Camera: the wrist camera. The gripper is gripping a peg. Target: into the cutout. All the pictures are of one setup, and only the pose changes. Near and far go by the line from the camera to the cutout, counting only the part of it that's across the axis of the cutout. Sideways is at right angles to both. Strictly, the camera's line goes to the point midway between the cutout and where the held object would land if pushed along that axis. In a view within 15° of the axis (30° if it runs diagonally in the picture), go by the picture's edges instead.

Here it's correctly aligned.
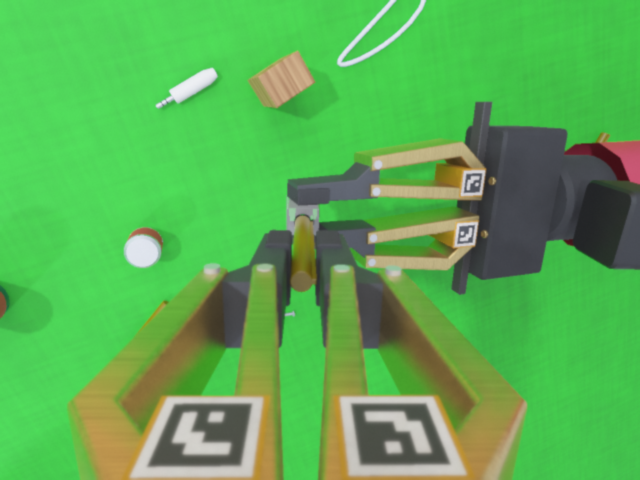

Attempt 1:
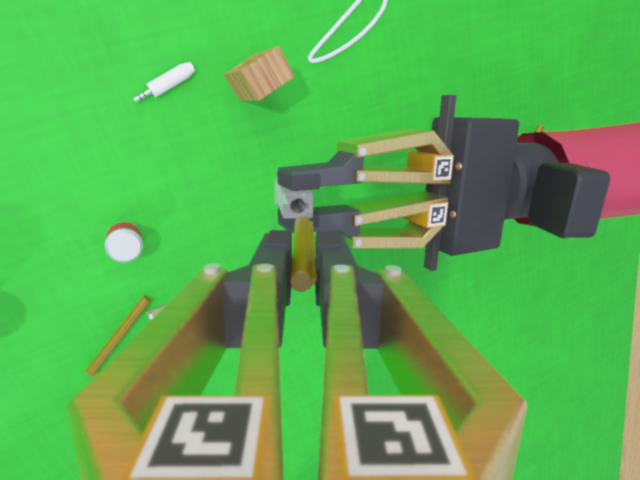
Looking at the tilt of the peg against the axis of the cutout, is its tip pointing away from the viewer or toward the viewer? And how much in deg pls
Away, 3.6°
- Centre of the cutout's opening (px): (298, 206)
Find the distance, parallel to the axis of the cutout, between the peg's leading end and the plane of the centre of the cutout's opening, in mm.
Can't tell exactly when looking along the axis: probably 0 to 24 mm. A side view would settle it.

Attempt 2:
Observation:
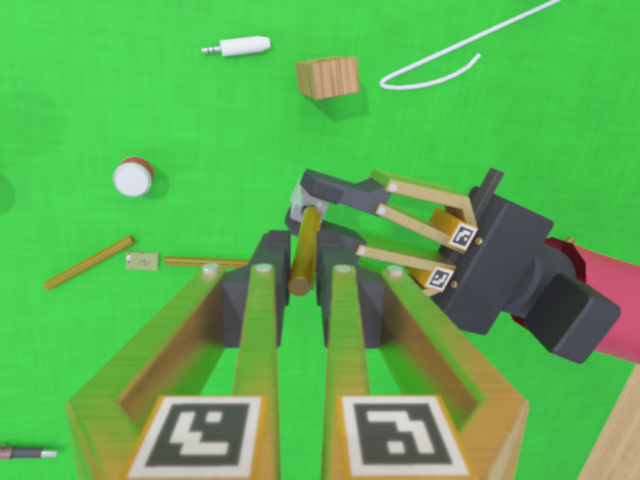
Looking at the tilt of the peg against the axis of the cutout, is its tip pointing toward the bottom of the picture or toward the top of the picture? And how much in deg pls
Up, 5.4°
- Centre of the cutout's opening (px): (309, 212)
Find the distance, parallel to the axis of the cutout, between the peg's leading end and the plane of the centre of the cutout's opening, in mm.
Can't tell exactly when looking along the axis: probably 0 to 15 mm. A side view would settle it.

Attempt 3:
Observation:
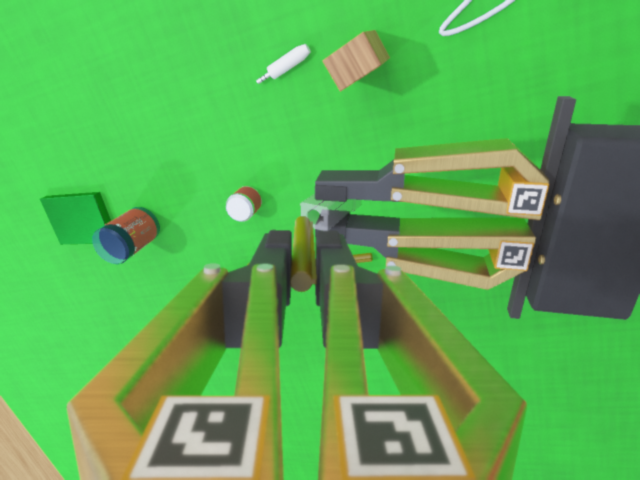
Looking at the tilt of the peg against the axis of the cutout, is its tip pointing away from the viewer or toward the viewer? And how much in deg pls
Away, 28.2°
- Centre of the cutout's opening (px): (314, 217)
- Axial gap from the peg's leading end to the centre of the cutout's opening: 13.6 mm

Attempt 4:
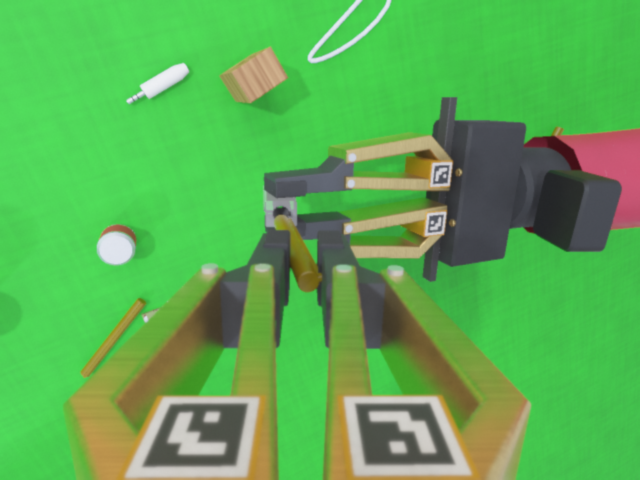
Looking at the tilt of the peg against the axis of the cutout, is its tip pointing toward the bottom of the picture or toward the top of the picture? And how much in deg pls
Up, 0.5°
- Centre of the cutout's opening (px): (281, 214)
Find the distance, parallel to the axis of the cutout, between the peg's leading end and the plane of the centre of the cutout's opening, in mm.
Can't tell exactly when looking along the axis: probably 0 to 14 mm. A side view would settle it.

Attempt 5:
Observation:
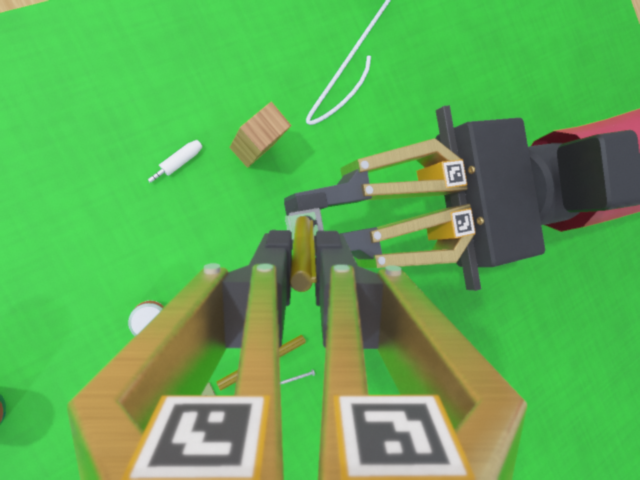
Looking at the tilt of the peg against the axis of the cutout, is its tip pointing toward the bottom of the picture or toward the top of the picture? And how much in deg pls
Up, 17.7°
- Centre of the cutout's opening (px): (306, 223)
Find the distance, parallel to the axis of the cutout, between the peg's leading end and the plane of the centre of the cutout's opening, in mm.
Can't tell exactly when looking along the axis: probably 0 to 10 mm. A side view would settle it.

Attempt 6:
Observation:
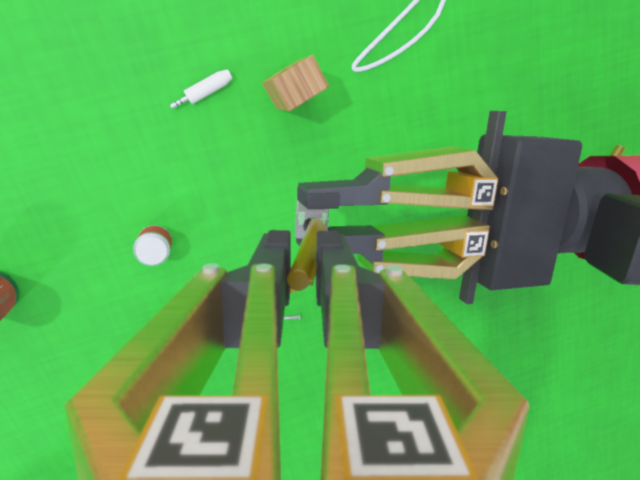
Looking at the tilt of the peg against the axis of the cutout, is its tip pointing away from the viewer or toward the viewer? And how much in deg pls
Away, 0.9°
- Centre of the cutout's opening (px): (311, 226)
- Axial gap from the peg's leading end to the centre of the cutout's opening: 1.0 mm
